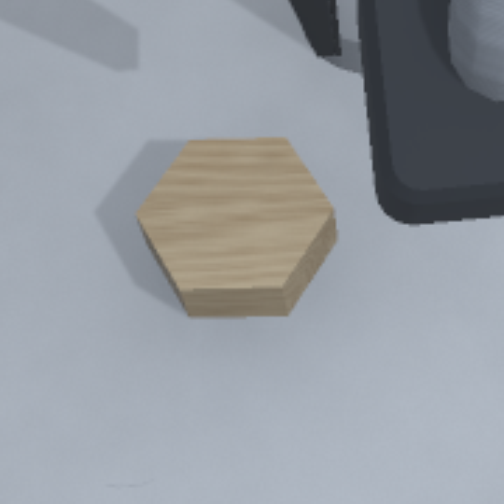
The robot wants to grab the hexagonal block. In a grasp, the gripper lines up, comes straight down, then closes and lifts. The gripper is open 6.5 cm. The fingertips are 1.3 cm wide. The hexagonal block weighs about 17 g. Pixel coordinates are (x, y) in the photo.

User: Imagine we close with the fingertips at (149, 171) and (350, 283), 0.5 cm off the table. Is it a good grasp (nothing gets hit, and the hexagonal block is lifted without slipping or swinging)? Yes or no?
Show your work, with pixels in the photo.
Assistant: Way in: clear.
The fingers overlap it by 1.2 cm from their tips.
Width at the pads: 4.4 cm
Once gripped, the pads press on it head-on.
Weight: about 17 g
Center of mass: (238, 226), 0.3 cm horizontally from the middle of where it's gripped
The pads can hold that.
Answer: Yes
